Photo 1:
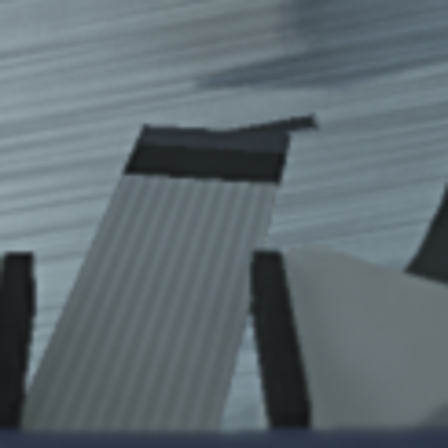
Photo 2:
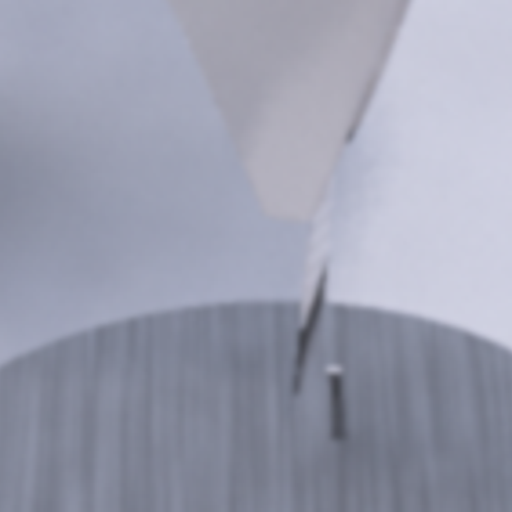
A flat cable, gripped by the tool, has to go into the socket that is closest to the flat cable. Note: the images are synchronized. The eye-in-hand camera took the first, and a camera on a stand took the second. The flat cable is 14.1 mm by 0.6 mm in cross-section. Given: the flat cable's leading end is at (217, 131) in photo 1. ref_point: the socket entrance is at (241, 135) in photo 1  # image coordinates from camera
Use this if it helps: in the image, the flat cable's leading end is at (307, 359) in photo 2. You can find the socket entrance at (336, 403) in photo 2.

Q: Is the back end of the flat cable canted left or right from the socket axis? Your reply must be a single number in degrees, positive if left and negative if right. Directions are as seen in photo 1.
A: 2
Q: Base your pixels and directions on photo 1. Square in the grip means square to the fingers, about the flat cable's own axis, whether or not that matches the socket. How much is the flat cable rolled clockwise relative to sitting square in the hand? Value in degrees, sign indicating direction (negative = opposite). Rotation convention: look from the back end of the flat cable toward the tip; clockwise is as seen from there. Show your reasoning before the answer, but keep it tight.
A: Across its tip, its midline runs from (143, 127) to (291, 136)
Square in the fingers, that would run from (143, 125) to (291, 137)
So it's rolled about 1° counterclockwise
Answer: -1
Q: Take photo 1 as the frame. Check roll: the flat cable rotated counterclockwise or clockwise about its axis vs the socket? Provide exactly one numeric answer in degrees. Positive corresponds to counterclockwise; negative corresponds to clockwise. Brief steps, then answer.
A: Across its tip, its midline runs from (143, 127) to (291, 136)
Matched to the socket, that would run from (145, 141) to (289, 121)
So it's rolled about 13° clockwise
Answer: -13
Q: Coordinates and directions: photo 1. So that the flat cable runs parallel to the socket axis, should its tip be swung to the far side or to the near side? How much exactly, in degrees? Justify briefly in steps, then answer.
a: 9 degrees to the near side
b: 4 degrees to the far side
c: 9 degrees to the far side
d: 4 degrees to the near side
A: If it were straight, the flat cable would be seen about 19° from end-on
It's seen about 28° from end-on
Its back end leans 28 - 19 = 9° to the far side, so its tip points to the near side
Answer: c
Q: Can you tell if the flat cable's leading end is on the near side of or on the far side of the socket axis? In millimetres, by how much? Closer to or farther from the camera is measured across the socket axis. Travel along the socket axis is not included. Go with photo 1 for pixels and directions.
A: 2.3 mm to the near side
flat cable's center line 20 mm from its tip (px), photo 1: (180, 237)
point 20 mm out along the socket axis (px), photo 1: (224, 209)
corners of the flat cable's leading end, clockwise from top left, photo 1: (143, 124), (291, 133), (291, 138), (143, 129)
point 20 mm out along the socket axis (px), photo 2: (328, 261)
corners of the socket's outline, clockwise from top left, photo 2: (329, 369), (339, 368), (343, 437), (333, 438)
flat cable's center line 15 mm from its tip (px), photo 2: (316, 258)
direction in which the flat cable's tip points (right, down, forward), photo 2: [-0.11, 0.87, 0.47]
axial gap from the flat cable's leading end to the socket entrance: 7.2 mm
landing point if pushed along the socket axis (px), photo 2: (310, 410)
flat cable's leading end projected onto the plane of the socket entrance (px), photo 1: (223, 108)
